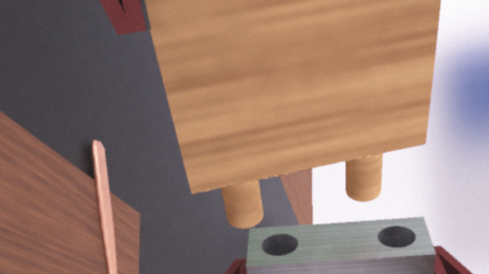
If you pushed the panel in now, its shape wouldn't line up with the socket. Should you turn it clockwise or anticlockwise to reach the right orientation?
Turn it clockwise.
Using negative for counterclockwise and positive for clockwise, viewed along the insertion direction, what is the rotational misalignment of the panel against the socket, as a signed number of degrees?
-13.0°
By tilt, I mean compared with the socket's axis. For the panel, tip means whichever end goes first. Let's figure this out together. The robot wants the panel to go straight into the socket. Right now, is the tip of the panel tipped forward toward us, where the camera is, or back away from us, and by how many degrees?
Back away from us, 6.8 degrees.
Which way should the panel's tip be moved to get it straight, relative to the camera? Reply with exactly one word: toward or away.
toward
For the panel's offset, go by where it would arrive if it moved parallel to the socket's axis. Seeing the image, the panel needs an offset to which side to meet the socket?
The right
